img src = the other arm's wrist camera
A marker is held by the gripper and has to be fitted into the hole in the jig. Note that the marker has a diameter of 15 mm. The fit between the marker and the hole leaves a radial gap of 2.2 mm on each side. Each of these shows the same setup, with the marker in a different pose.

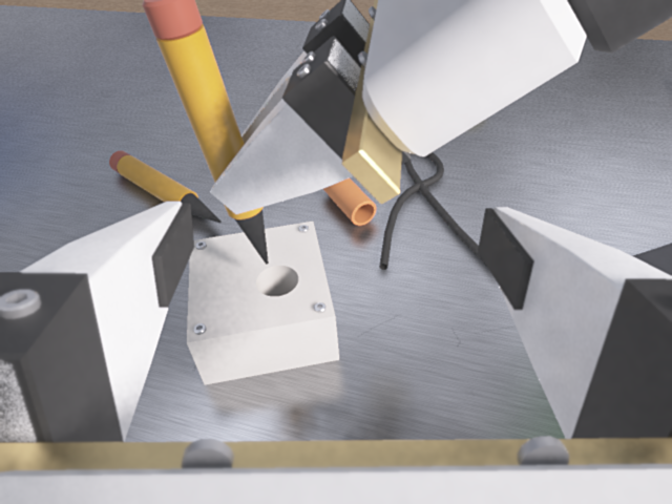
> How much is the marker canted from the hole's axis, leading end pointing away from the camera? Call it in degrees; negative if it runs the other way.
-3.1
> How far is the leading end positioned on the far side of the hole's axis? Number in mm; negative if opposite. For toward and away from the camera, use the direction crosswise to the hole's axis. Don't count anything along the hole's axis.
-1.1
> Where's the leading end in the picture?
[266, 263]
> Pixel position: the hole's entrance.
[277, 280]

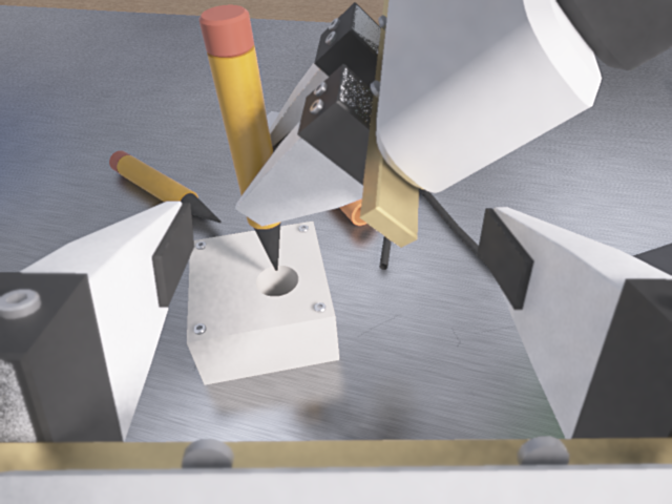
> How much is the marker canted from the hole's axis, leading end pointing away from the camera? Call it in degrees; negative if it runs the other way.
0.1
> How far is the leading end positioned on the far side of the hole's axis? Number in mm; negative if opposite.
0.6
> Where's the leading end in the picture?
[276, 269]
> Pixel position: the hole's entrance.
[277, 280]

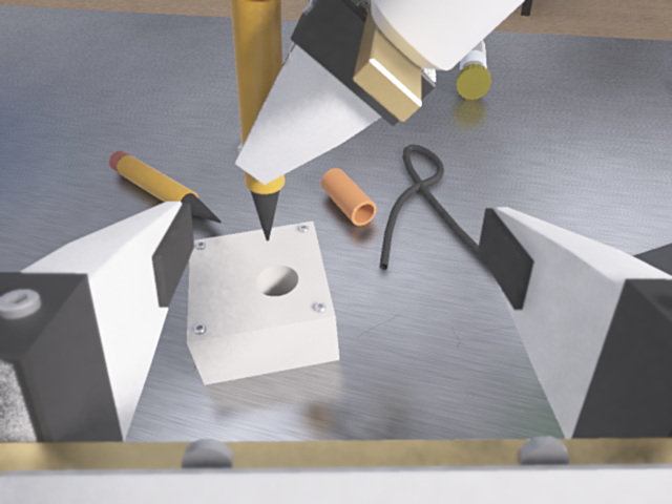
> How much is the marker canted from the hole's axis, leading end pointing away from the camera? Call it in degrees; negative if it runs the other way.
2.3
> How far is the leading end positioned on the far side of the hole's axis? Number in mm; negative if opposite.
2.9
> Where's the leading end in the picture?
[267, 240]
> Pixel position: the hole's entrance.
[277, 280]

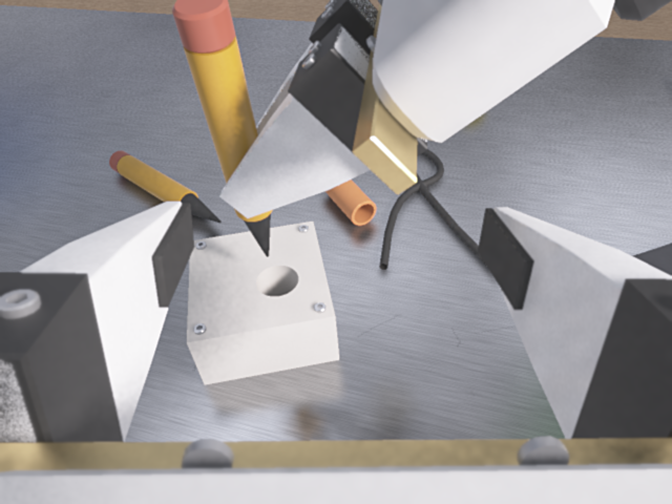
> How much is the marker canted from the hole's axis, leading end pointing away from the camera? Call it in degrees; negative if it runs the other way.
8.0
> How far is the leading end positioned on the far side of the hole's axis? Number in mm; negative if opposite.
0.7
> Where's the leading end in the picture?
[267, 255]
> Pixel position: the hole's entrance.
[277, 280]

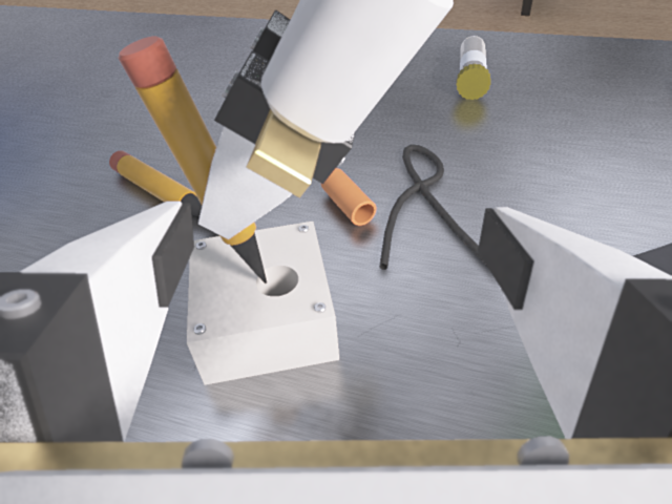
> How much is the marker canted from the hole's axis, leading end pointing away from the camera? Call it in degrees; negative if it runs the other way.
-4.2
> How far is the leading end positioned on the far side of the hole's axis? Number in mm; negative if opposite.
-0.1
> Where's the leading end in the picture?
[265, 282]
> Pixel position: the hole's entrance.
[277, 280]

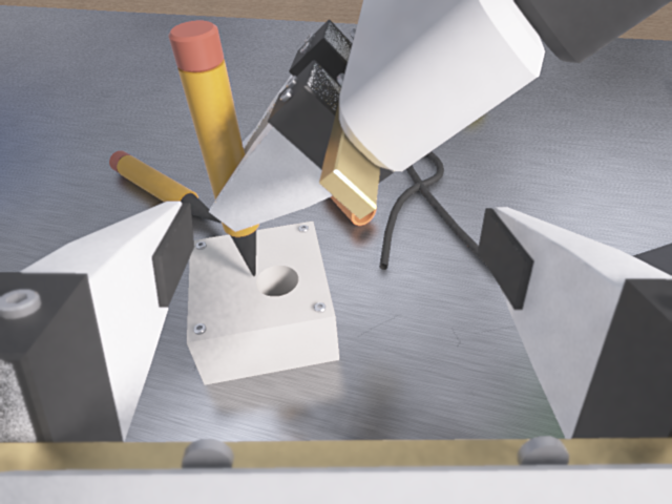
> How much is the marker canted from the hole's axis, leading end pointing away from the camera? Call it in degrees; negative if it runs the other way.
0.6
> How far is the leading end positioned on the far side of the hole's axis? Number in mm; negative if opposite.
4.5
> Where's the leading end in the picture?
[254, 275]
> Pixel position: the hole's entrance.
[277, 280]

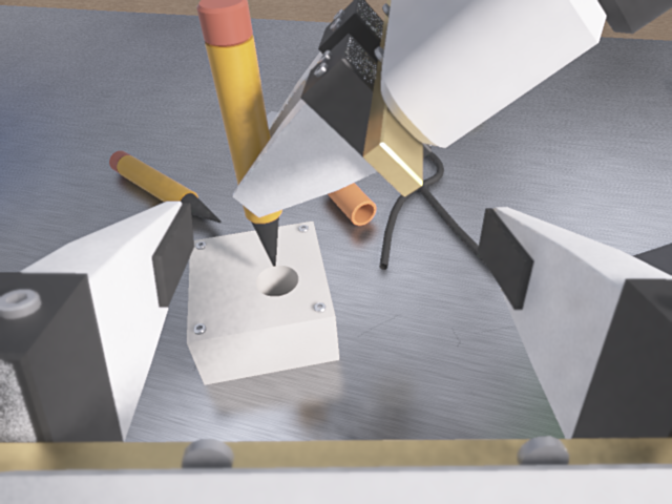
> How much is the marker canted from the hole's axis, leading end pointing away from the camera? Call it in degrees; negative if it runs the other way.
0.0
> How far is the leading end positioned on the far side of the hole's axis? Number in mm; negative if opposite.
0.0
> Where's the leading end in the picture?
[274, 265]
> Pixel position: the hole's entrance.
[277, 280]

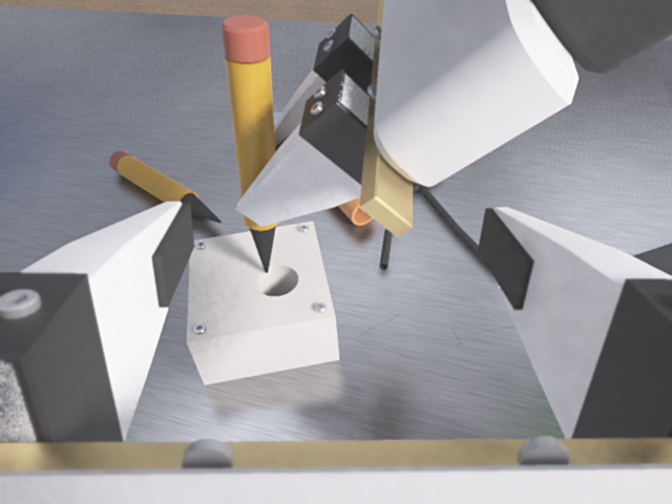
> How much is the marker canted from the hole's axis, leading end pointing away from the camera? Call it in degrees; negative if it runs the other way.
-1.0
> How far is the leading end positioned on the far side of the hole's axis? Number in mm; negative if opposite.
6.2
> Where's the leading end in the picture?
[266, 272]
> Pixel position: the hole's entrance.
[277, 280]
